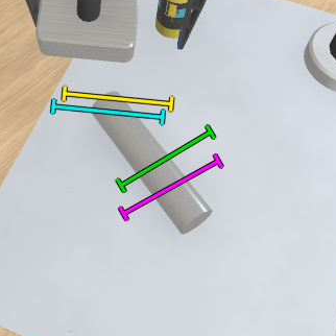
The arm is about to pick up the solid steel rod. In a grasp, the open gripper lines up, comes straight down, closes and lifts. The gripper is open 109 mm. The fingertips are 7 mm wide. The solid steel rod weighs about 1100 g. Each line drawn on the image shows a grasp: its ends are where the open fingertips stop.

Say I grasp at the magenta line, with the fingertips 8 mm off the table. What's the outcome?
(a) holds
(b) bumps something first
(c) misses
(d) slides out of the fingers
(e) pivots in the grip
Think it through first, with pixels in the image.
Open fingertips: (123, 213) and (218, 161)
Way in: clear.
The fingers overlap it by 27 mm from their tips.
Width at the pads: 34 mm
Once gripped, the pads press on it head-on.
Weight: about 1100 g
Center of mass: (148, 158), 33 mm horizontally from the middle of where it's gripped
That's more twist than the pads can resist.
Answer: e
